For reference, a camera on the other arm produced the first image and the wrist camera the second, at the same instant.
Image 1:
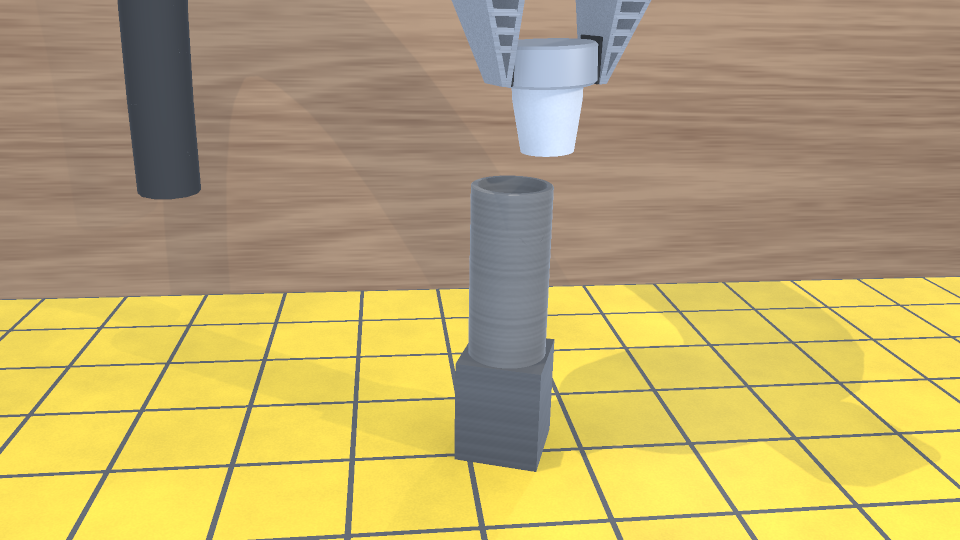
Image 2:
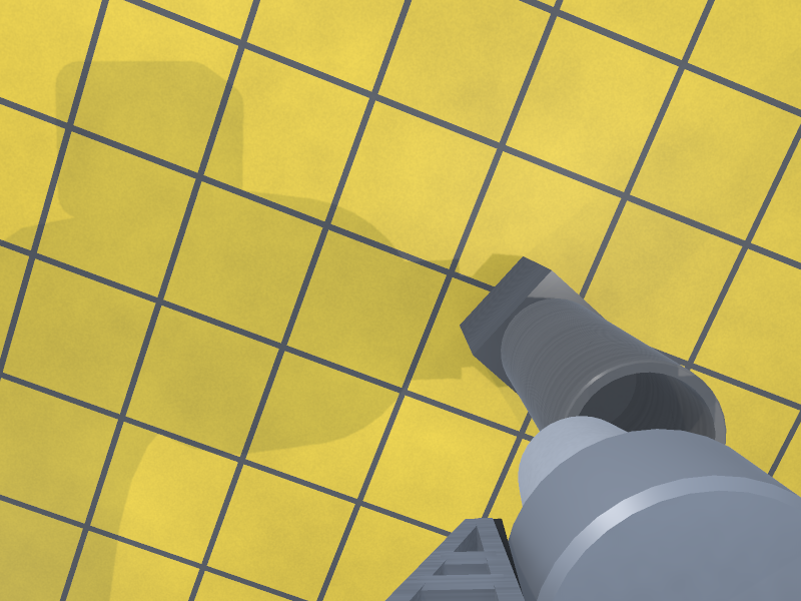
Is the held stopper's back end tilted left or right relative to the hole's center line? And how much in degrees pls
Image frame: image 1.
2 degrees left
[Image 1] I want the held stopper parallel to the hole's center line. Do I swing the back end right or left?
right
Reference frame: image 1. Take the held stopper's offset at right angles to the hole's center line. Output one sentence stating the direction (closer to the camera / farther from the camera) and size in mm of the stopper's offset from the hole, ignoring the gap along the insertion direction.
The stopper is 8.2 mm farther from the camera.
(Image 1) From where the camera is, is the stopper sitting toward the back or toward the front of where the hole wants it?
back
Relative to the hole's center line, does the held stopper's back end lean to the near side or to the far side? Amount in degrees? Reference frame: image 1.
1 degree to the near side
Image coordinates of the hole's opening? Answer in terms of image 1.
[512, 184]
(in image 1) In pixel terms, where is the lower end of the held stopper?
[547, 150]
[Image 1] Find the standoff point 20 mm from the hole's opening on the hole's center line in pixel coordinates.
[514, 126]
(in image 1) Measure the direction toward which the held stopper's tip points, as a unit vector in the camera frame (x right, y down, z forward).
[0.03, 0.94, 0.34]
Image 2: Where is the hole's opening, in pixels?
[643, 441]
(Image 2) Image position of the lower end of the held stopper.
[577, 473]
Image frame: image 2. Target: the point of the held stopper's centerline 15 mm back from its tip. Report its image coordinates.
[615, 524]
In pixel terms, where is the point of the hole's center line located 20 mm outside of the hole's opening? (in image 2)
[698, 497]
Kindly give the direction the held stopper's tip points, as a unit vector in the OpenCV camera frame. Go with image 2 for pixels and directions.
[-0.05, -0.17, 0.98]
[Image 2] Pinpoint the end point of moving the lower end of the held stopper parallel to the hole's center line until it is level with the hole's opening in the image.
[560, 446]
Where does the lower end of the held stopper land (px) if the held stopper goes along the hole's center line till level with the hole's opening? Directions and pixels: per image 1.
[545, 180]
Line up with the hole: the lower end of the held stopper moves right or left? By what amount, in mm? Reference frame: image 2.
14.2 mm right
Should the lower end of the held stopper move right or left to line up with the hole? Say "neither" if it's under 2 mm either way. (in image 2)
right
